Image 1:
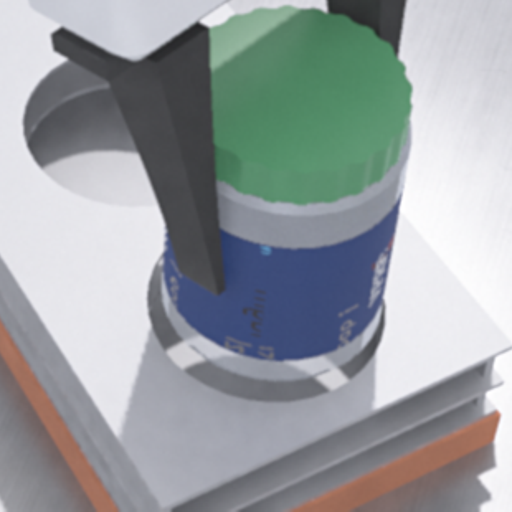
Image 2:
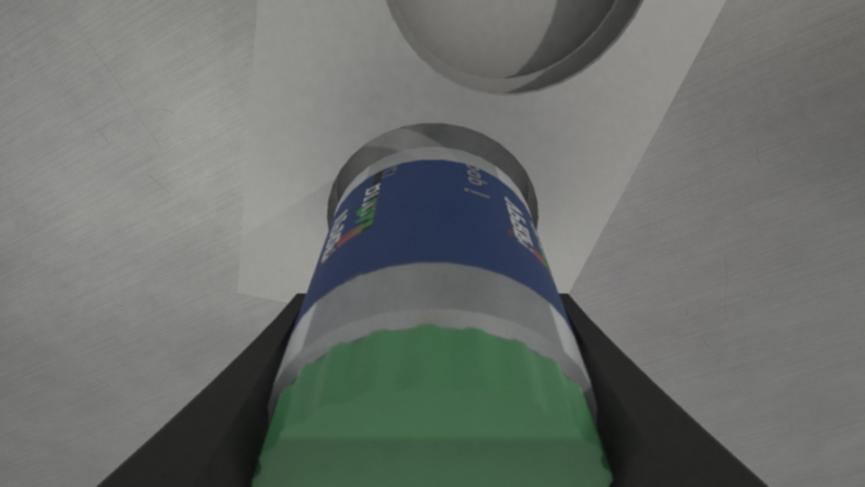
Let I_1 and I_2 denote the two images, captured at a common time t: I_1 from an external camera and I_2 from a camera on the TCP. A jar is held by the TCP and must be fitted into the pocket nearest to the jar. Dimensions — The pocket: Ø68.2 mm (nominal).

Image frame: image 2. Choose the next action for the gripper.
It's lined up and straight, so slide it straight in.
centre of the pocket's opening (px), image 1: (266, 302)
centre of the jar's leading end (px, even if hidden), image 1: (270, 294)
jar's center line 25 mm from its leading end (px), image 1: (277, 238)
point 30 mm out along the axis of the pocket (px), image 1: (274, 235)
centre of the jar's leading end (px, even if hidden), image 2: (432, 237)
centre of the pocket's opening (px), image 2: (432, 225)
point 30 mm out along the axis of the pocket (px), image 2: (432, 281)
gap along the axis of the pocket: 5.1 mm
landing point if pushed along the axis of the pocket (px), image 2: (432, 229)
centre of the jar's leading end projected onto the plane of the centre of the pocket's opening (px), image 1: (269, 305)

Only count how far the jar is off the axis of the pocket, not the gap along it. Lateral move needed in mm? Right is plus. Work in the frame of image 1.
-1.1 mm

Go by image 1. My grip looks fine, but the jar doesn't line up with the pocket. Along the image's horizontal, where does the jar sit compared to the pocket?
To the right of it.
